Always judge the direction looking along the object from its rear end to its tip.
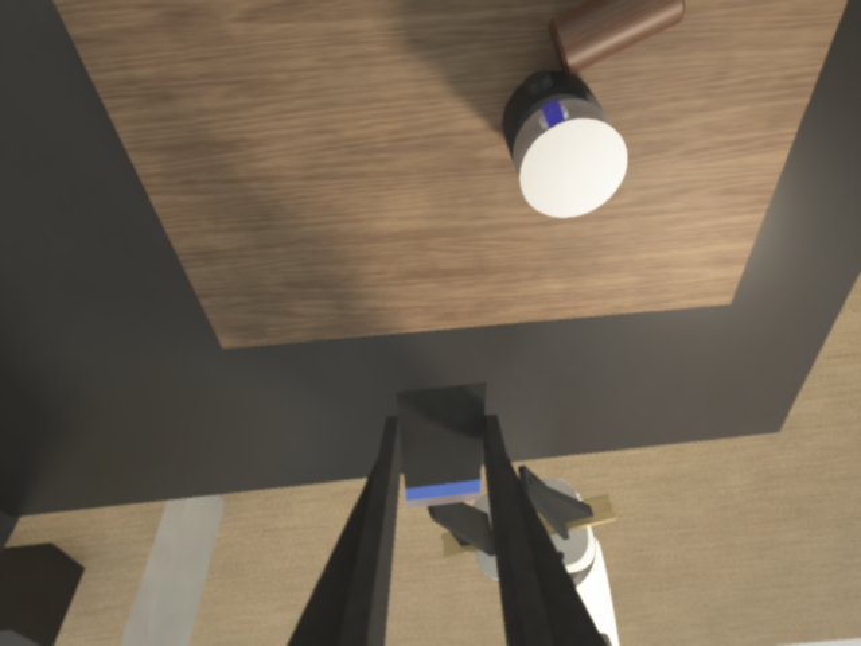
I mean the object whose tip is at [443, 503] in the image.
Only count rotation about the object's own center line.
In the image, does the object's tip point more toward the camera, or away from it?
Away
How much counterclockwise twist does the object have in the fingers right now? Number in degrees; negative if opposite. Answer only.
7
